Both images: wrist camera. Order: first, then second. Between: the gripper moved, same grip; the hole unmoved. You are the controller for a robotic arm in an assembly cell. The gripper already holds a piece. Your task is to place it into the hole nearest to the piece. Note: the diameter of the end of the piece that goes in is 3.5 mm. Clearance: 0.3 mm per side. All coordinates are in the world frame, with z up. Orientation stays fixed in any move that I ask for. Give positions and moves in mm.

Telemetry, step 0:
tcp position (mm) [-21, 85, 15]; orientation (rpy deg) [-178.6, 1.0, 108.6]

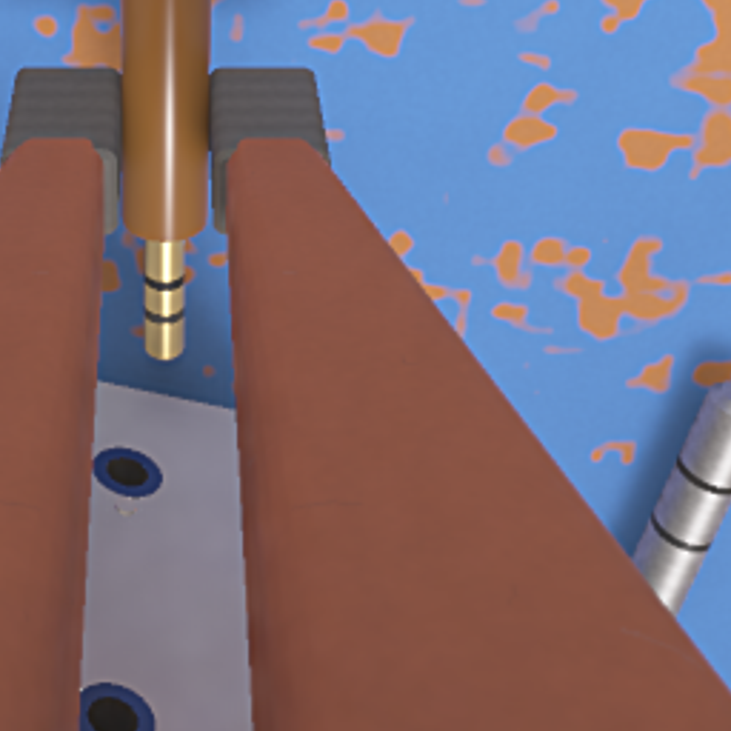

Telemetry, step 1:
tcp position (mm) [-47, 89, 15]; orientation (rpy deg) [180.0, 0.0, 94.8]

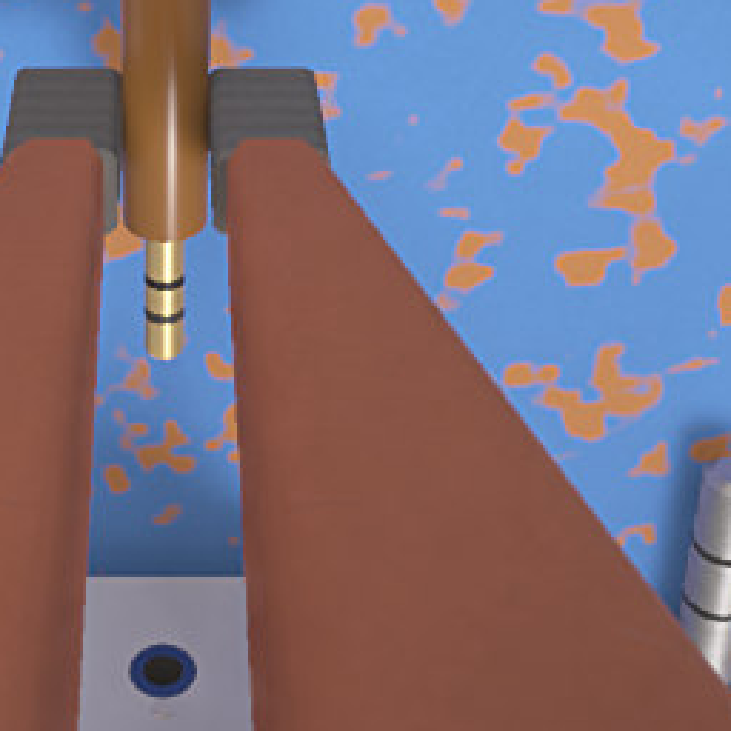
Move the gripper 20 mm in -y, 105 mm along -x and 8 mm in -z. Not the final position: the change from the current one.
[-105, -20, -8]

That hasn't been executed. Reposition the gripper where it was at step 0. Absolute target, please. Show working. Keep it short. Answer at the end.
Now at [-47, 89, 15]
Move by [26, -4, 0]
x: -47 + 26 = -21
y: 89 - 4 = 85
z: 15 + 0 = 15
Answer: [-21, 85, 15]
